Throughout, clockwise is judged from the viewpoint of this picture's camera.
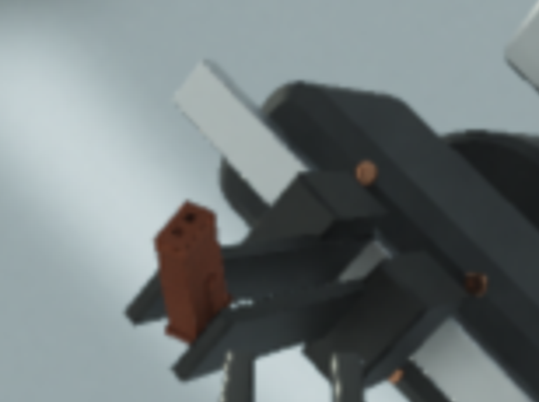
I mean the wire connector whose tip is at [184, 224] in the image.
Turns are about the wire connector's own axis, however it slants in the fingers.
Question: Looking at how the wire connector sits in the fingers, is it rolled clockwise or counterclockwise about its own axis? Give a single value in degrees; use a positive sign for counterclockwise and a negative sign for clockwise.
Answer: 19
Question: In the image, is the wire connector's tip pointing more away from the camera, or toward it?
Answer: toward
